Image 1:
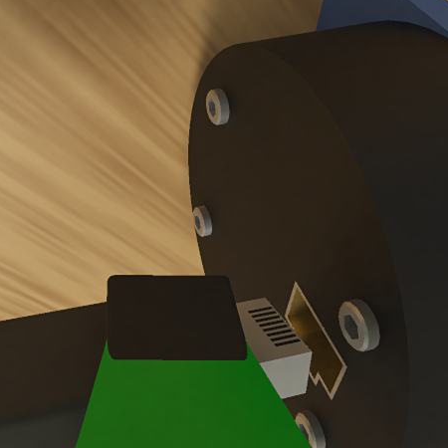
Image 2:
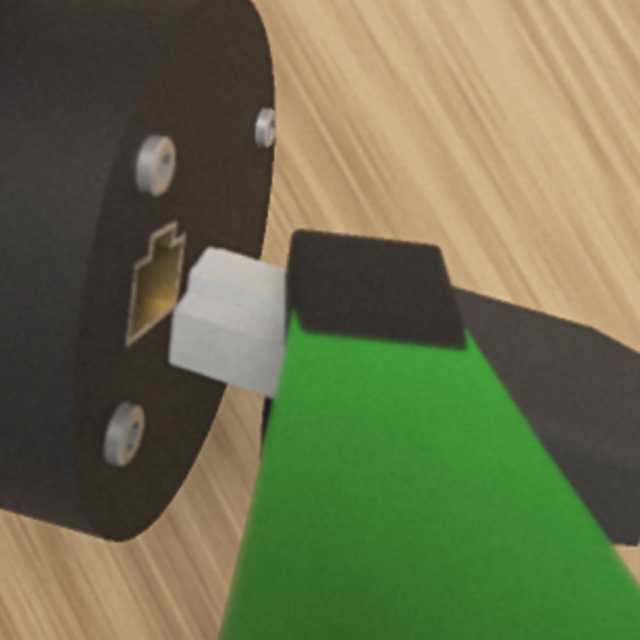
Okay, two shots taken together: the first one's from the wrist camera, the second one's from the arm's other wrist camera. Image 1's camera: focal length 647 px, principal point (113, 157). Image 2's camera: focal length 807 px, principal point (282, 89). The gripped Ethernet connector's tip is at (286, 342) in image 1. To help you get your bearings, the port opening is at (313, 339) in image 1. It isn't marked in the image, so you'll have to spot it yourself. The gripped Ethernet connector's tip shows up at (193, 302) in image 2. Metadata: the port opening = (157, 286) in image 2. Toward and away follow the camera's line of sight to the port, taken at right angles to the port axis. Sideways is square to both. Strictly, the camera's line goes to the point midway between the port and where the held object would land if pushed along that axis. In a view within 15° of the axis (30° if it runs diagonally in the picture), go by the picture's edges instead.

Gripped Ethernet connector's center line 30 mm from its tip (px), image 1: (65, 390)
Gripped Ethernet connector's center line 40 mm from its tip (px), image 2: (582, 428)
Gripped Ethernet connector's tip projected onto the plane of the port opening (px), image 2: (156, 294)
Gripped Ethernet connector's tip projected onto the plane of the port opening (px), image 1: (314, 335)
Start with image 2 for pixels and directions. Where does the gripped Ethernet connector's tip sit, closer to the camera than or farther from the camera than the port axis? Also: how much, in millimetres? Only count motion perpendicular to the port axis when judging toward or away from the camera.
0 mm
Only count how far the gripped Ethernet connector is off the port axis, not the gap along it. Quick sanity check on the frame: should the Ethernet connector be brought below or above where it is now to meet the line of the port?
Above
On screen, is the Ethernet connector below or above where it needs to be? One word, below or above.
below
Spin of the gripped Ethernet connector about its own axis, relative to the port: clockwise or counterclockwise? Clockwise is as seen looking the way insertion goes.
Counterclockwise
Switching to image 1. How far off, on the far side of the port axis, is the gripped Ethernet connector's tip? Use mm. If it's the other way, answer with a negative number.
-1
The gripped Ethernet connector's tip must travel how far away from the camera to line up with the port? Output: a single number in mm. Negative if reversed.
1
